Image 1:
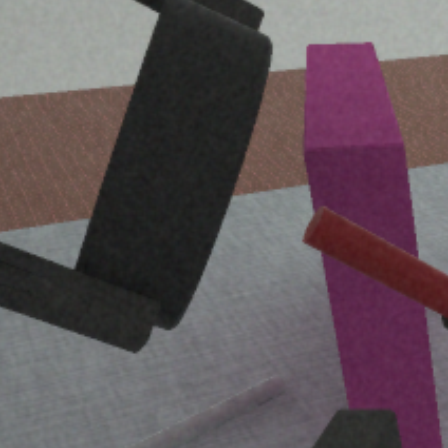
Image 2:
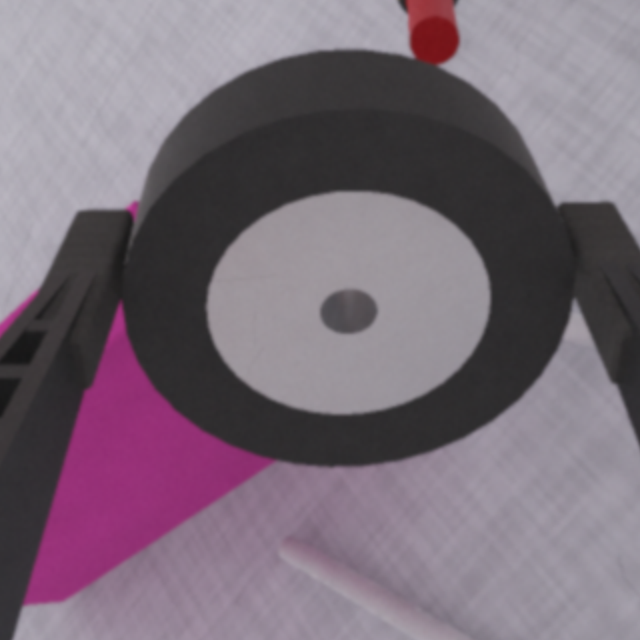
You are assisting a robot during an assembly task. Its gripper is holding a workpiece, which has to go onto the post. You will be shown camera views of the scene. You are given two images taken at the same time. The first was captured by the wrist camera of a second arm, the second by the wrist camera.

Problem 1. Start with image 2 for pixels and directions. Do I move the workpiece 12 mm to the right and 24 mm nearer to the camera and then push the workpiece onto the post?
No. Tilt the workpiece's back end 6 degrees to the left and 5 degrees nearer to the camera, pivoting on its leading end. Then make that move, and slide it straight on.
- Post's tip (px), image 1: (313,224)
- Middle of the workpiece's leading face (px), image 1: (220,186)
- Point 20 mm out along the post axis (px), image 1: (192,159)
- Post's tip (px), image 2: (434,41)
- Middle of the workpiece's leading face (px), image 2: (340,234)
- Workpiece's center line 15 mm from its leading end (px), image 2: (347,300)
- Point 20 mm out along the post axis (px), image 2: (440,91)
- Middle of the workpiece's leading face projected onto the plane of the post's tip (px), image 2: (344,196)
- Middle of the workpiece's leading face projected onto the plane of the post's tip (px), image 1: (283,219)
